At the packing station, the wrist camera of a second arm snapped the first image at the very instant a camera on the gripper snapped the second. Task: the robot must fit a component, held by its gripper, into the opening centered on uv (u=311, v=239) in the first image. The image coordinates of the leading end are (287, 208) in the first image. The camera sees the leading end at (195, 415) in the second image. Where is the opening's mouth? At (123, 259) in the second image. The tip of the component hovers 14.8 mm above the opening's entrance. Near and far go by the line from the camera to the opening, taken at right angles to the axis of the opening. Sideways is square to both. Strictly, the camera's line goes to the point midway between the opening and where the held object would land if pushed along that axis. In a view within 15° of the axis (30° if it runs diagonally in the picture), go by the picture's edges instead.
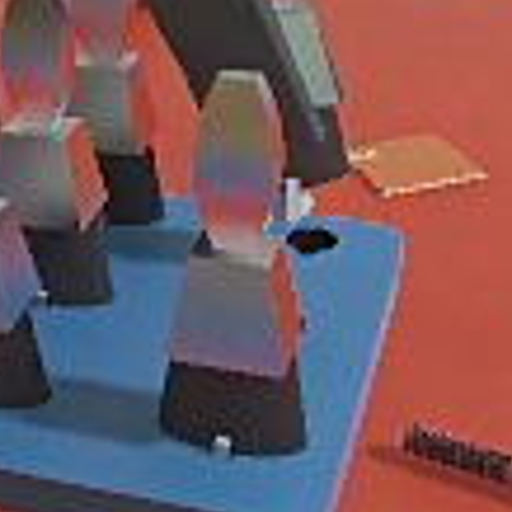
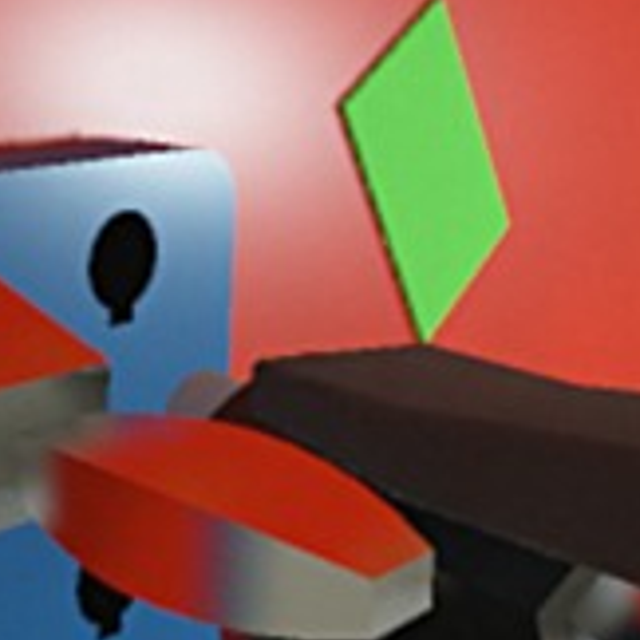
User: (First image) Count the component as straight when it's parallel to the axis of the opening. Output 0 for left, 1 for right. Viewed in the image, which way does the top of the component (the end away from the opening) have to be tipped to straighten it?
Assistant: 1
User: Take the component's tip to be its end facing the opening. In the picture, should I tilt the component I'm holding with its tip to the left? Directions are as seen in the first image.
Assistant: Yes
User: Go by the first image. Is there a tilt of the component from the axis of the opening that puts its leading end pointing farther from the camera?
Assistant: Yes
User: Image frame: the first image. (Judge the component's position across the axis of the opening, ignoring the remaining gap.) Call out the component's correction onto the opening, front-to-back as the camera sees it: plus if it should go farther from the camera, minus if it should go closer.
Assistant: +13 mm
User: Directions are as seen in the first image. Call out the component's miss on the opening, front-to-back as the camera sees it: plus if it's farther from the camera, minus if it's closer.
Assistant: -13 mm
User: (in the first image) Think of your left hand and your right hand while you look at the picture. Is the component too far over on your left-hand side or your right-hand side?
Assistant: It's too far over on the left-hand side.
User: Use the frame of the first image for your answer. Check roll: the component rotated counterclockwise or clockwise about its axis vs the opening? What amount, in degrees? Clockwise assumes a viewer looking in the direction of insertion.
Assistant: 24.5° counterclockwise
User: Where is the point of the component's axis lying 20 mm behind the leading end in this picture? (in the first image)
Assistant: (282, 126)
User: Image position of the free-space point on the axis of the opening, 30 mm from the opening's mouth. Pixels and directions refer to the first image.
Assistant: (318, 121)
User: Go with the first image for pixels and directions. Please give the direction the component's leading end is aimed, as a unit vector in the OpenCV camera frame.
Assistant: [0.11, 0.82, 0.56]
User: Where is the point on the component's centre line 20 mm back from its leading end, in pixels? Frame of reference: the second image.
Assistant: (338, 486)
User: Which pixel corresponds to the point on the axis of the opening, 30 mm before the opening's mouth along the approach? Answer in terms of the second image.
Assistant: (334, 314)
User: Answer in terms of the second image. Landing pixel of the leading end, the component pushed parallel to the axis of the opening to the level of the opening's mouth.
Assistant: (98, 382)
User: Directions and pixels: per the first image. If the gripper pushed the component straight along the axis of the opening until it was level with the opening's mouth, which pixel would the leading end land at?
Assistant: (284, 266)
